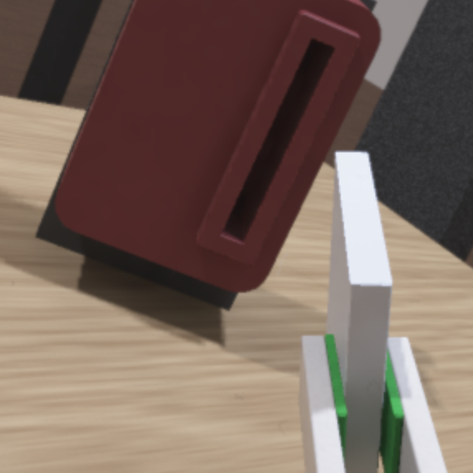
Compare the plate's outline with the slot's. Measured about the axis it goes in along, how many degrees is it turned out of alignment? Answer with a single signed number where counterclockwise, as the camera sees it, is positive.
+23.0 degrees
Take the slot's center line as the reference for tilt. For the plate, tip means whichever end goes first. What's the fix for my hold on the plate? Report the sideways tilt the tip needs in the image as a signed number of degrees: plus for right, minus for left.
-6.6°
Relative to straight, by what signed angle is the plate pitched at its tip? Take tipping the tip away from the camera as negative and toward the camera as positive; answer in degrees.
+2.0°
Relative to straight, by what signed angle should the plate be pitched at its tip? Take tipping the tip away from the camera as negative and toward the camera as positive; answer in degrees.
-2.0°
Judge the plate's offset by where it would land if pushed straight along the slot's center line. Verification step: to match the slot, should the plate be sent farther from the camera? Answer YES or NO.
NO
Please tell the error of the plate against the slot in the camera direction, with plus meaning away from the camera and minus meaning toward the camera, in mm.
+8 mm
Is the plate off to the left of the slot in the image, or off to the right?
It's off to the right.
